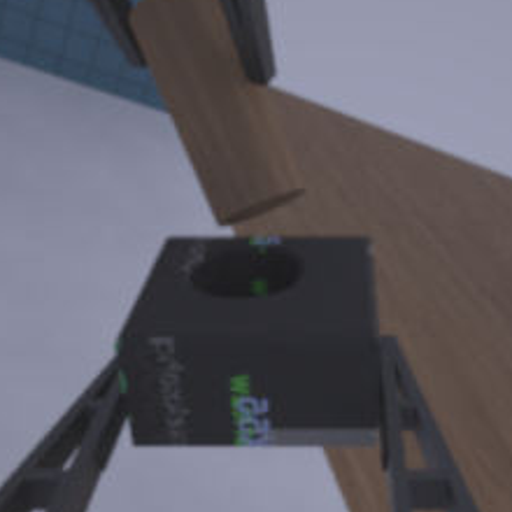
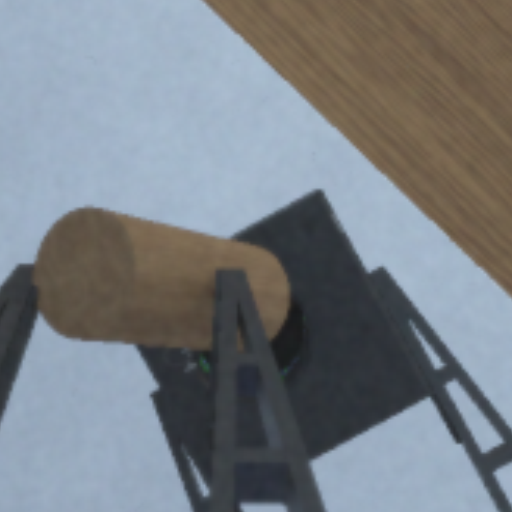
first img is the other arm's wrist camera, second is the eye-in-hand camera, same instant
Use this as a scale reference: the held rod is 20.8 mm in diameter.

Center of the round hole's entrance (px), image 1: (245, 269)
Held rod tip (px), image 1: (262, 208)
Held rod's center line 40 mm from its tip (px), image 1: (186, 31)
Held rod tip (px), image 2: (242, 298)
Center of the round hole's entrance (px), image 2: (250, 340)
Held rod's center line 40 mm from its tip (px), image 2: (107, 276)
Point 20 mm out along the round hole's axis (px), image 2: (251, 356)
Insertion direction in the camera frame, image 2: [-0.02, -0.07, 1.00]
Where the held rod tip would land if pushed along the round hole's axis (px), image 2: (242, 292)
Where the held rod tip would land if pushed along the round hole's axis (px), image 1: (264, 251)

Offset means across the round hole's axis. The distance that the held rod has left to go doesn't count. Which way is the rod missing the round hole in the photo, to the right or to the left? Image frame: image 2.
It's missing it to the left.

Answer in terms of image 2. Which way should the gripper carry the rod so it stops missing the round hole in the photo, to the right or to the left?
It should carry it to the right.

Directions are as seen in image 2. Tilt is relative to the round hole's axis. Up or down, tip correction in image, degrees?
Up 10°

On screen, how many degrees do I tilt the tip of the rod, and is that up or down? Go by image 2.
10°, up

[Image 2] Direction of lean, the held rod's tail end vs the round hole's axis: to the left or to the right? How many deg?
Left, 33°

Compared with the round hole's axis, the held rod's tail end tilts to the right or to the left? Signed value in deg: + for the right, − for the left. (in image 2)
-33

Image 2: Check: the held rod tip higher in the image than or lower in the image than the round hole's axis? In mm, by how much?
Higher, 9.7 mm

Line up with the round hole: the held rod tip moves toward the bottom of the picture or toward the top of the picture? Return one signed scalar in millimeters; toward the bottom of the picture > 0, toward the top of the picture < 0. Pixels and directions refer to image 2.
+9.7

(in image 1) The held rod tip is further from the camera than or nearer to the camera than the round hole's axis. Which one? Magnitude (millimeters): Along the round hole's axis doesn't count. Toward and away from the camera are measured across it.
Further, 8.8 mm

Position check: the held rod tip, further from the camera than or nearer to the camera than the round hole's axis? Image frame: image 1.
Further
